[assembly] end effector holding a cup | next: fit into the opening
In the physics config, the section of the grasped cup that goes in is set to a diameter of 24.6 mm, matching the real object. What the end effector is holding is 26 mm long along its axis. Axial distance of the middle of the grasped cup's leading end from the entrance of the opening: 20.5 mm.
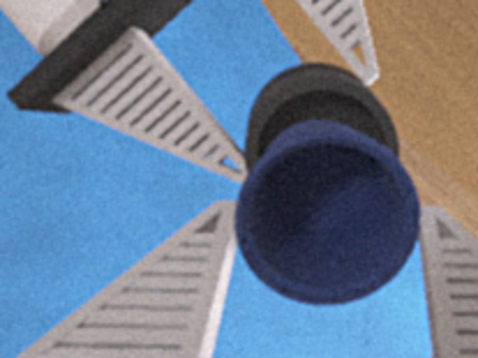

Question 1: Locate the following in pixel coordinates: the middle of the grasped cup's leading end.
(319, 177)

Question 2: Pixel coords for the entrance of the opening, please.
(323, 155)

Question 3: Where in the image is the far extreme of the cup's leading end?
(332, 230)

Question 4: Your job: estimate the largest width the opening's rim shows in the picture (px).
131

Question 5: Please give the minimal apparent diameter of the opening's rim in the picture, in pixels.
125

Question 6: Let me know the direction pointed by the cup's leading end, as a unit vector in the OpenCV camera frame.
[-0.15, -0.35, 0.92]

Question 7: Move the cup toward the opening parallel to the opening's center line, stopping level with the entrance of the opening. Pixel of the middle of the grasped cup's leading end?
(313, 151)

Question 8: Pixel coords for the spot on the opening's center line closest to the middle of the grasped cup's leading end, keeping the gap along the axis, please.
(330, 181)

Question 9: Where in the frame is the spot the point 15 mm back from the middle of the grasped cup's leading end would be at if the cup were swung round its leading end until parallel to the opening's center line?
(324, 201)

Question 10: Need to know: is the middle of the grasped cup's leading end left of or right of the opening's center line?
left

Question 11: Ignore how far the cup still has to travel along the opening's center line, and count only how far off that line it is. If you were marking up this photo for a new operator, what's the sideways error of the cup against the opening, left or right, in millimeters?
Left, 2.0 mm

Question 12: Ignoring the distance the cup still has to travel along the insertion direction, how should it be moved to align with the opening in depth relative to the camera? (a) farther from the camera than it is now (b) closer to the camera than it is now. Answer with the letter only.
a

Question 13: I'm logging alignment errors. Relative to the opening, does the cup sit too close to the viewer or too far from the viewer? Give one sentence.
It sits too close to the viewer.
